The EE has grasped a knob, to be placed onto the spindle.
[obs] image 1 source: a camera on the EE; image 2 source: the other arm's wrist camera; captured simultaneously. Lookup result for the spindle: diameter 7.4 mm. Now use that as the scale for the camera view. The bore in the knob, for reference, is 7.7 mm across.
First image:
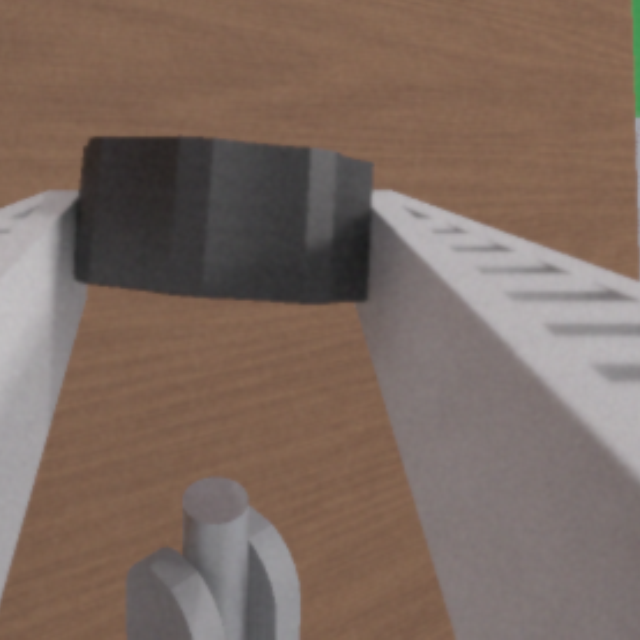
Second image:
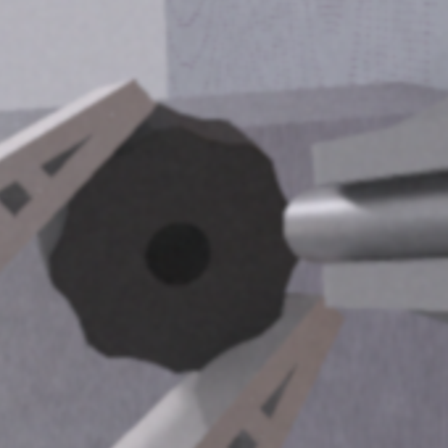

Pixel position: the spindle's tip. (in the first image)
[215, 499]

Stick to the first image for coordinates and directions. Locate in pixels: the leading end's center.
[216, 288]

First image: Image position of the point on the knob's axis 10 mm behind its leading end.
[223, 188]

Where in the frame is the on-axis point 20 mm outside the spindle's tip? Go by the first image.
[215, 335]

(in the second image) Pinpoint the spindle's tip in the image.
[317, 225]

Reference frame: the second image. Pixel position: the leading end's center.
[178, 254]

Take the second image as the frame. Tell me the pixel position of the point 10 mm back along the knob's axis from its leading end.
[162, 229]

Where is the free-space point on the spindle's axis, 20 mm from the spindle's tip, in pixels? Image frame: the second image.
[223, 234]

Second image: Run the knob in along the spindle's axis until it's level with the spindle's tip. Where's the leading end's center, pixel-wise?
[297, 246]

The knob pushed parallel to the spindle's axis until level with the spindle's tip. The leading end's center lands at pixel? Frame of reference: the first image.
[216, 519]

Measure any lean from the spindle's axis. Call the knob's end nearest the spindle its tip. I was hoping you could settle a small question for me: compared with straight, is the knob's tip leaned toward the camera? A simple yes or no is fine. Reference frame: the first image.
Yes

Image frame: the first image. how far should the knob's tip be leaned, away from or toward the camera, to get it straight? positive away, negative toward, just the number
+23°

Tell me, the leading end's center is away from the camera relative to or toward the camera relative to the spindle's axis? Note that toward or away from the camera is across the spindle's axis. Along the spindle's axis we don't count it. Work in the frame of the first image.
Toward

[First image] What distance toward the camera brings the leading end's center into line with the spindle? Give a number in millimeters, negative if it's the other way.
-3

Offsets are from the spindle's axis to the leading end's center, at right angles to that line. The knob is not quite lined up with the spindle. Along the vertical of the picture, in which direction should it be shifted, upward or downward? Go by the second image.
Upward

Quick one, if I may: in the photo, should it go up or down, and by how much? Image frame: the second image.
Up, 2 mm
